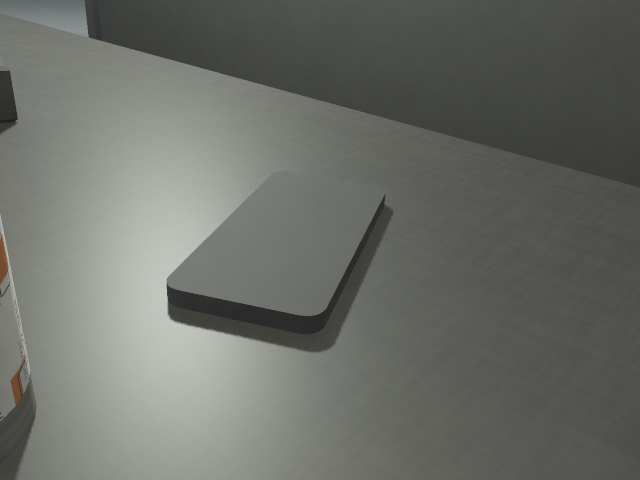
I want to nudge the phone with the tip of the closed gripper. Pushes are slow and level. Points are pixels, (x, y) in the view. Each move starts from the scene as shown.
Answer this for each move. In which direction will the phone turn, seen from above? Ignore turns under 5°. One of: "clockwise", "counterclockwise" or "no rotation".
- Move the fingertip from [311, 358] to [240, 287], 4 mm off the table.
clockwise
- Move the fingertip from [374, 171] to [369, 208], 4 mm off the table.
clockwise
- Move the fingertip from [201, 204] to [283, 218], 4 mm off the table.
clockwise
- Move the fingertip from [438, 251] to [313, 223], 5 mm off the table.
counterclockwise
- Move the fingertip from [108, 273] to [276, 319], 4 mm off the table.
counterclockwise
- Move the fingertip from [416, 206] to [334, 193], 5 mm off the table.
counterclockwise
